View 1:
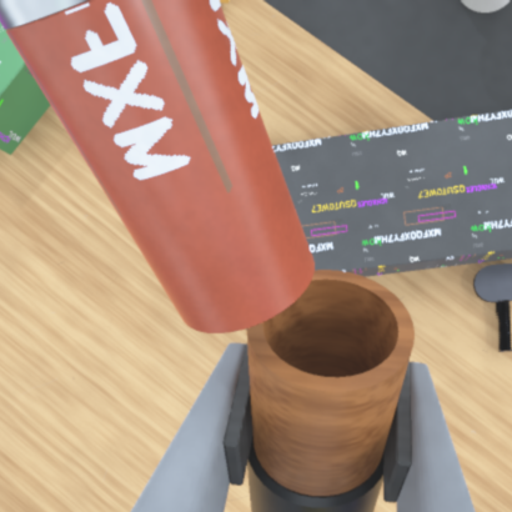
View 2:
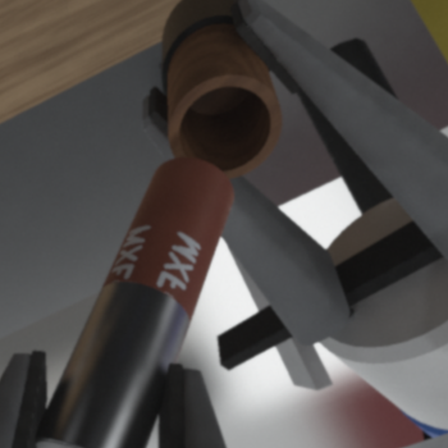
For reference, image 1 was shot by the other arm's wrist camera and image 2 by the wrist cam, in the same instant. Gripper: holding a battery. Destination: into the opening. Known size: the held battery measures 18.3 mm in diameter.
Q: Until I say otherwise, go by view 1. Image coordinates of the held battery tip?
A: [247, 286]

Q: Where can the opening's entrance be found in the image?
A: [331, 324]

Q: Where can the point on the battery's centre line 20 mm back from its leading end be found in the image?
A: [175, 136]

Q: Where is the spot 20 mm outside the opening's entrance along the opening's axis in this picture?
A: [344, 201]

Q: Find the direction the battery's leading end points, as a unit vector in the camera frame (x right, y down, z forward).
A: [0.29, 0.72, 0.63]

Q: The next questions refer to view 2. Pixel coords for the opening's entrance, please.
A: [224, 131]

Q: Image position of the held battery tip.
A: [192, 189]

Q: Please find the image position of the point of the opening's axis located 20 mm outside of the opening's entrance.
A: [232, 182]

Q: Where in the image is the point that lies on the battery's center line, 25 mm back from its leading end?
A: [156, 277]

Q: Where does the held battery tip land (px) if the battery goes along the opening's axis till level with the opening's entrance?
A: [191, 171]

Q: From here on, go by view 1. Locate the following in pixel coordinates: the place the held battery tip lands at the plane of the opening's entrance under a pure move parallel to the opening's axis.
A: [249, 326]

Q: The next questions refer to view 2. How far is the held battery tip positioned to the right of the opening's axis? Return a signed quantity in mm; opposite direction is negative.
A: -7.9

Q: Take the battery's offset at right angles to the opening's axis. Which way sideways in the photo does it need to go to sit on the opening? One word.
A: right

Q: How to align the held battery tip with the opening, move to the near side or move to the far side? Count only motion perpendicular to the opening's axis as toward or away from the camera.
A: Near side

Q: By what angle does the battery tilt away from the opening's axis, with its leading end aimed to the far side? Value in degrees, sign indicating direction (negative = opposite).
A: -8.8

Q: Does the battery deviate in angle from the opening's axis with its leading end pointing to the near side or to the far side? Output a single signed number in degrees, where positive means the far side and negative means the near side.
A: -8.8
